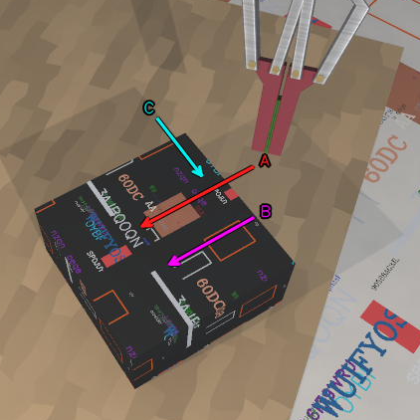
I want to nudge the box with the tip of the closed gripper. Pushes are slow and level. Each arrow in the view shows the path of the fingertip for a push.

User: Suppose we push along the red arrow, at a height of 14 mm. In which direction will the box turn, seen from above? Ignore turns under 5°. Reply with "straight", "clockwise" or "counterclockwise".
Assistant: counterclockwise
